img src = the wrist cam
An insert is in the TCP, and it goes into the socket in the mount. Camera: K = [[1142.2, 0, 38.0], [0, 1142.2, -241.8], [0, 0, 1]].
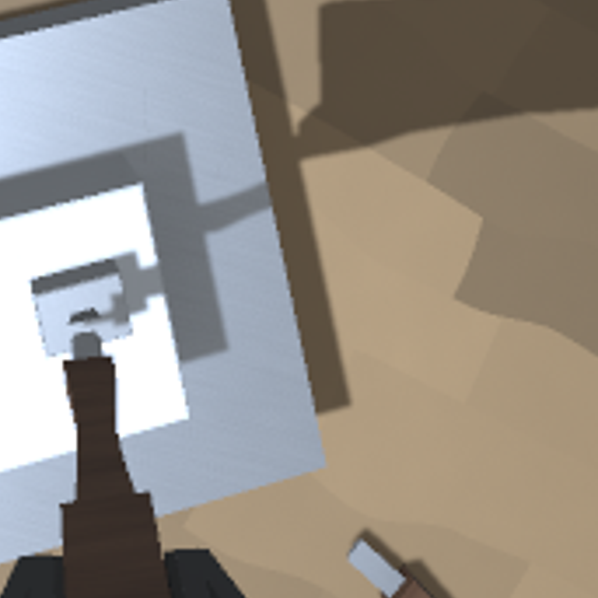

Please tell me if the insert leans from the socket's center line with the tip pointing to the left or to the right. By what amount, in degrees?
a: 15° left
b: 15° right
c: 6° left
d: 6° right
d
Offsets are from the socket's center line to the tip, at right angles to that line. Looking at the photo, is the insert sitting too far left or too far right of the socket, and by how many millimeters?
Too far left, 1.1 mm
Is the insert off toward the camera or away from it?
away
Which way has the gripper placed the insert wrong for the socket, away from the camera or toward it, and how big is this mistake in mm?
Away from the camera, 1.6 mm.
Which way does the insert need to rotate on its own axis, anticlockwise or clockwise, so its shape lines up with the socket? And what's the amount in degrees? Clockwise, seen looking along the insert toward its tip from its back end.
Unclear from this view: somewhere between 1° clockwise and 27° anticlockwise. A closer look or another angle would help.
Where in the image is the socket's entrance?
(84, 315)
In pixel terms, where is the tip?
(85, 335)
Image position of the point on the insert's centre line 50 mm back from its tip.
(105, 497)
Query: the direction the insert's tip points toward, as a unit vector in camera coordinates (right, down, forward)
[-0.02, 0.02, 1.00]
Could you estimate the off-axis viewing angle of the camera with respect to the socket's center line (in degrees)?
25°
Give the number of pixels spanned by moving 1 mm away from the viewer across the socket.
5.1
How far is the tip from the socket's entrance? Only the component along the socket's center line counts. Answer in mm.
4.3 mm
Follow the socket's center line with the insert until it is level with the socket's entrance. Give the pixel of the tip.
(81, 325)
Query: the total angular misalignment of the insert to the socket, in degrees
6°
